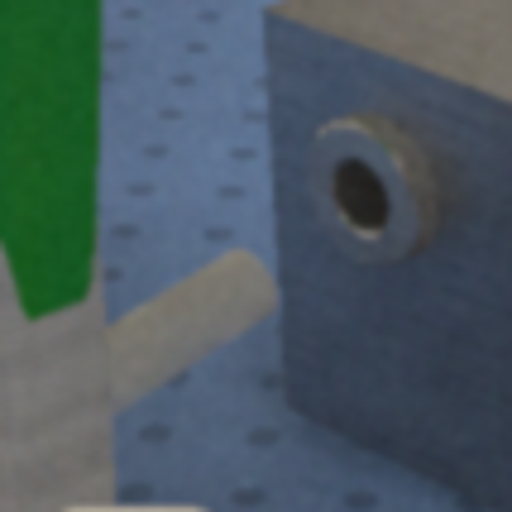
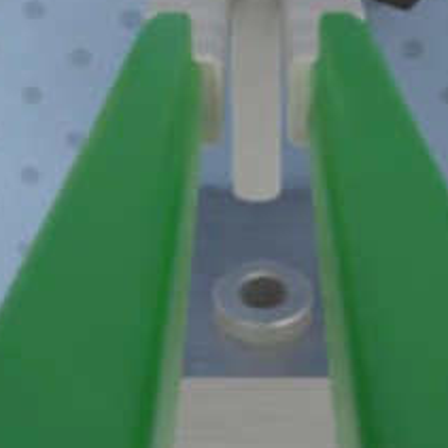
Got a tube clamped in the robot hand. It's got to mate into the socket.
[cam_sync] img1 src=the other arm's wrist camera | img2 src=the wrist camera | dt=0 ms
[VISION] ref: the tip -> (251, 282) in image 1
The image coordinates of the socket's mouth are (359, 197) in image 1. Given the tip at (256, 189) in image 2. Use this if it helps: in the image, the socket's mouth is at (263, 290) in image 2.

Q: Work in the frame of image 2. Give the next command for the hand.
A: Tilt the tube's tail end 6 deg nearer to the camera, pivoting on its tip. Move the tube 1.0 mm to the right and 2.9 mm nearer to the camera. Then guide it straight in.
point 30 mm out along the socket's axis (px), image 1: (133, 304)
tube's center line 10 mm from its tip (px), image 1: (175, 330)
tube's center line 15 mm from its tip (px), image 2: (256, 97)
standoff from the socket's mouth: 16.2 mm
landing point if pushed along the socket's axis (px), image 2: (256, 278)
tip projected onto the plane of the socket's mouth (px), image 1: (367, 226)
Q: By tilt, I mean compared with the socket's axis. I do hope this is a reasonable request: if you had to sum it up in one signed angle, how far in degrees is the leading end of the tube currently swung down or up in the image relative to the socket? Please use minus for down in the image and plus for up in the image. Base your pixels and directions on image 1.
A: +5°
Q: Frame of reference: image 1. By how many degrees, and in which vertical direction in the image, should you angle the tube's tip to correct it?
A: 5° down
